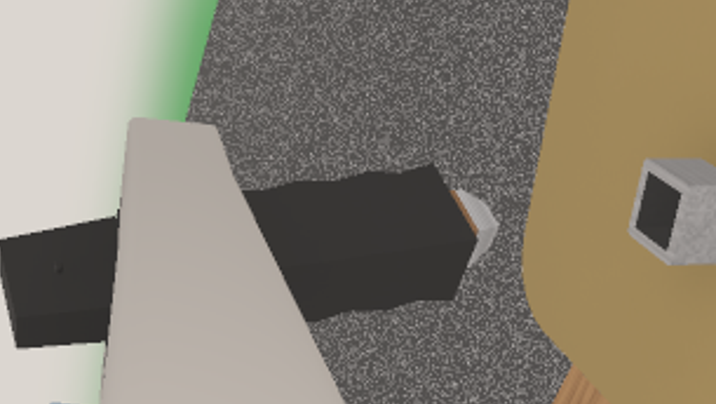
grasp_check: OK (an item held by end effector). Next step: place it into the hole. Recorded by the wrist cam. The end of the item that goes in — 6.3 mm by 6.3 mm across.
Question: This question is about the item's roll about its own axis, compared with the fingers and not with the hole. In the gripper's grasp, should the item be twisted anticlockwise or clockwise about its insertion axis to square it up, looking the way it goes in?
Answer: Anticlockwise
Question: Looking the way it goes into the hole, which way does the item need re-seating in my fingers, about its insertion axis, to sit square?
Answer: Counterclockwise
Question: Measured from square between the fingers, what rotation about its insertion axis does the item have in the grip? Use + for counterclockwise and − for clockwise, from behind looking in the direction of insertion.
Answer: -23°
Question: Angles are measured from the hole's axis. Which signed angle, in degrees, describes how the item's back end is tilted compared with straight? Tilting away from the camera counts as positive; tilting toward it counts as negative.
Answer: -5°
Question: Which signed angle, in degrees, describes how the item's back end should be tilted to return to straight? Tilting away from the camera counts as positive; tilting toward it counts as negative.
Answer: +5°
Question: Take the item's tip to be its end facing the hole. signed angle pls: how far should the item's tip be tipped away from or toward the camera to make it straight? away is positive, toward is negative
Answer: -5°
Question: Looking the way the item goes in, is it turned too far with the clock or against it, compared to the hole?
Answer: With it
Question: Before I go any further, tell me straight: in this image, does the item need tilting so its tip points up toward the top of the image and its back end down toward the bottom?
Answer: No
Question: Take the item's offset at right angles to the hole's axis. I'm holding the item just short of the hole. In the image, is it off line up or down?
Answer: down
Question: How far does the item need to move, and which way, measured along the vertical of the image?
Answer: 1 mm toward the top
